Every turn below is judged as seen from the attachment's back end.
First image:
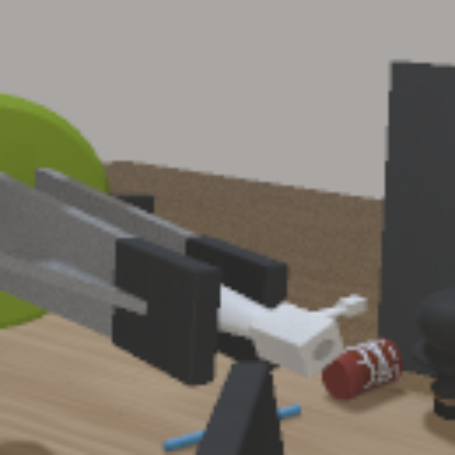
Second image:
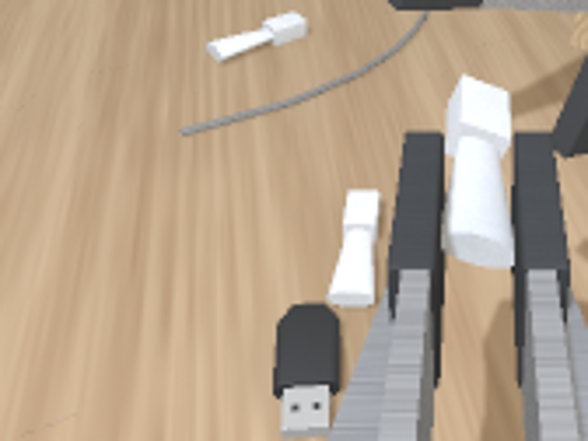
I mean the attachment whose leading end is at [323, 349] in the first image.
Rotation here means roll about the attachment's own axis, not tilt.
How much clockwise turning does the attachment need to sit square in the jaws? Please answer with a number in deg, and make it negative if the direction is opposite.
-25
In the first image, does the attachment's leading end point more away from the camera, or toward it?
Toward
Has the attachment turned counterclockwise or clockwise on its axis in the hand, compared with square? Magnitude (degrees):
Clockwise, 25°
